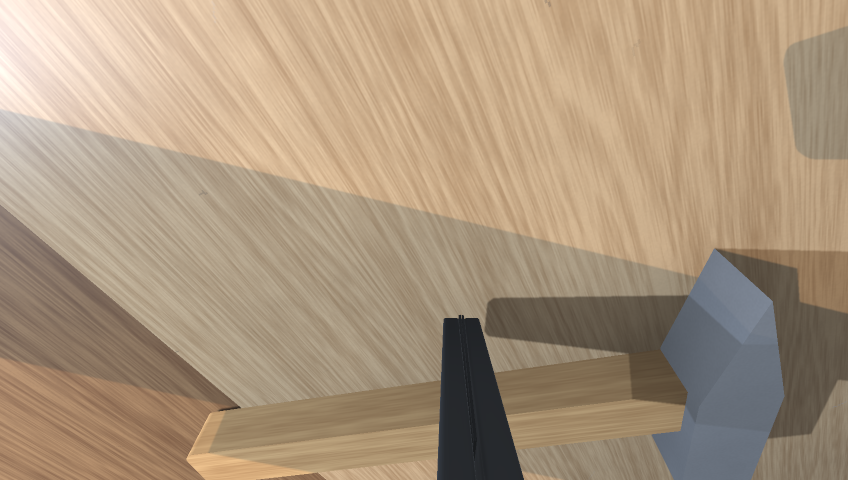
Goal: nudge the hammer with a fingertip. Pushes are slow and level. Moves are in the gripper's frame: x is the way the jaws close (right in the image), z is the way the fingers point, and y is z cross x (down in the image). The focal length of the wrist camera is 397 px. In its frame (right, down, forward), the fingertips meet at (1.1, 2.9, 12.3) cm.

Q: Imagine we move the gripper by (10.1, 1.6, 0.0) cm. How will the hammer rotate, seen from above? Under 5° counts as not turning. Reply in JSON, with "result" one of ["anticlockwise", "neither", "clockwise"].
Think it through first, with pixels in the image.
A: The push goes from (459, 334) to (763, 370).
In the image, it goes mostly right.
The center of mass is at (674, 401). Projected to the push's height, it's at (670, 394).
The push's line passes above the center of mass.
Pushing right, above the center of mass, turns it clockwise.
Answer: {"result": "clockwise"}
